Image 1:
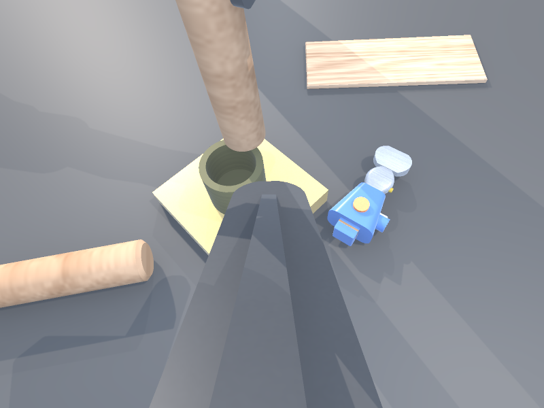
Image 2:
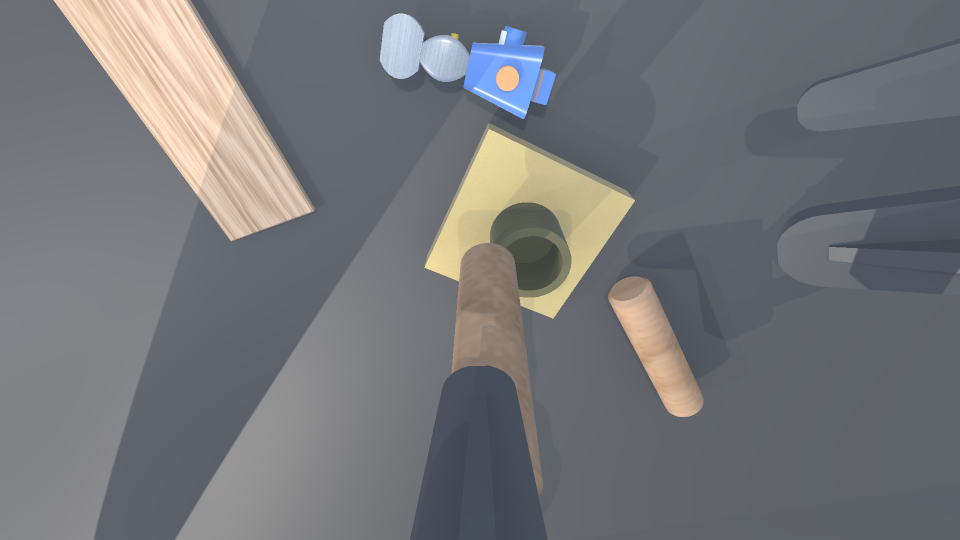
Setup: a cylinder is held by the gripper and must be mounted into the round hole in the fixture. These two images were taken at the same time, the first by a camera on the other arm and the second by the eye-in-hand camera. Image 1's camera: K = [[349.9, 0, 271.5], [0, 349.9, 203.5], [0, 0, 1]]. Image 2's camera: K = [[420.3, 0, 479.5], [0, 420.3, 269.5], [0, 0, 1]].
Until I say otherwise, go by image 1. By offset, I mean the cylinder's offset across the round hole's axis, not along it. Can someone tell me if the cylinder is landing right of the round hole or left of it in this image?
It's landing right of it.
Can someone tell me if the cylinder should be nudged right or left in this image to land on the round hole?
It should be nudged left.
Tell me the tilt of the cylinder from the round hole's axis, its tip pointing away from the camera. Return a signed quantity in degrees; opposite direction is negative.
-1.5
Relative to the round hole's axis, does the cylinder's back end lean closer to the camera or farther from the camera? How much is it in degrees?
Farther, 1.5 degrees
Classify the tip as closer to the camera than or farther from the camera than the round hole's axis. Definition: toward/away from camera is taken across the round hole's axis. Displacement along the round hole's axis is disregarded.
Farther
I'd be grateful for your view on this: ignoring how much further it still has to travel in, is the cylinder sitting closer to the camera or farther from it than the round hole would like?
farther
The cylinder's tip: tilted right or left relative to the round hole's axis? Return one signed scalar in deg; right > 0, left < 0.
+1.9
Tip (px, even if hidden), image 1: [245, 137]
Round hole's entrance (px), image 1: [230, 164]
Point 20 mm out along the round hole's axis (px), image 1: [223, 137]
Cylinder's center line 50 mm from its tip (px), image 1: [222, 50]
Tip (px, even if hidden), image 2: [487, 264]
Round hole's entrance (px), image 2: [531, 264]
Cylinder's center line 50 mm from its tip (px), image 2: [489, 356]
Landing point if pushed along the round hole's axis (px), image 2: [487, 263]
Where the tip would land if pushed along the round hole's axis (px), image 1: [245, 137]
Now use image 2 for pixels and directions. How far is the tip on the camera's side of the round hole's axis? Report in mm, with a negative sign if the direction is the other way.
+2.7
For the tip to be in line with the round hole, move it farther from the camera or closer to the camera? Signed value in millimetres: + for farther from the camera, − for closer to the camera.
+2.7
